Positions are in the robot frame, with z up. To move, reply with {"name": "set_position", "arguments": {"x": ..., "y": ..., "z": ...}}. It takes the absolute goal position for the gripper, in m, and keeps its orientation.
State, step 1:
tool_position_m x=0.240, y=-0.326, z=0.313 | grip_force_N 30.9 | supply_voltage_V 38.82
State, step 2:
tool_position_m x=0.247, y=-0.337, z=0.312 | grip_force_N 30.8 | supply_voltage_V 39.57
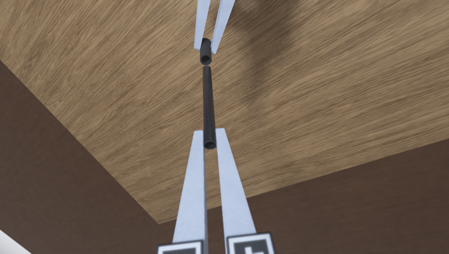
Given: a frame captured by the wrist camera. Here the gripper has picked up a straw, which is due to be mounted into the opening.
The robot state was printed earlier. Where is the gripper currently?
x=0.247, y=-0.337, z=0.312
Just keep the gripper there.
{"name": "set_position", "arguments": {"x": 0.247, "y": -0.337, "z": 0.312}}
